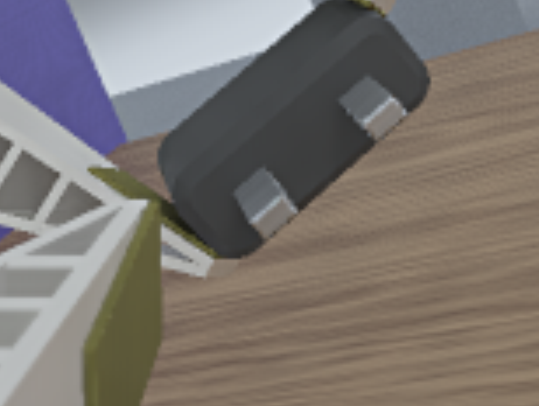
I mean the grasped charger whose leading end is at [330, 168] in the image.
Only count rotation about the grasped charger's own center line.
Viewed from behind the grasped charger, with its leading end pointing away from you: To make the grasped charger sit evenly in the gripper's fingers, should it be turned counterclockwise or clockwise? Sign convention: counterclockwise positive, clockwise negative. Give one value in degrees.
-18
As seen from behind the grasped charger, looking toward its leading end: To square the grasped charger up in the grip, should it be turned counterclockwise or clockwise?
Clockwise
